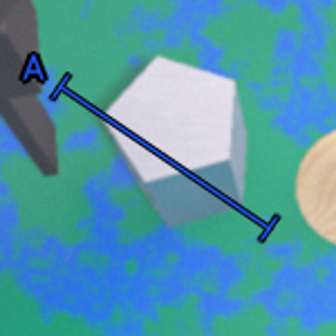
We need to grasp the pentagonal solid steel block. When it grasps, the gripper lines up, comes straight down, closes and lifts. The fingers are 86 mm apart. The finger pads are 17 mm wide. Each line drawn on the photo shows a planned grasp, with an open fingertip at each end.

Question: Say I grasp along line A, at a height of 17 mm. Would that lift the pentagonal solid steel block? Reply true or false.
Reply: true
